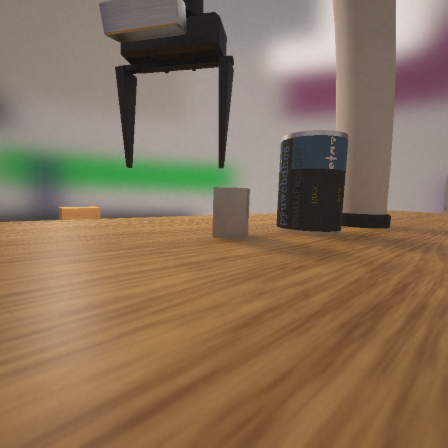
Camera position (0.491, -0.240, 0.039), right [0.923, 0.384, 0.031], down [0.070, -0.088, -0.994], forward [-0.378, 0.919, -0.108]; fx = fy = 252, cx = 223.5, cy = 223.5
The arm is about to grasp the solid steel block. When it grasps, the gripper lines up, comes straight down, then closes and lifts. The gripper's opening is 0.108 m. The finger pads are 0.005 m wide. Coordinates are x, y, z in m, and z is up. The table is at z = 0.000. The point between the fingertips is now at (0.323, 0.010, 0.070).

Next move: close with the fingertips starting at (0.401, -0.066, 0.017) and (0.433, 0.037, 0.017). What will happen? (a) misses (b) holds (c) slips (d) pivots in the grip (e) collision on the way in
c
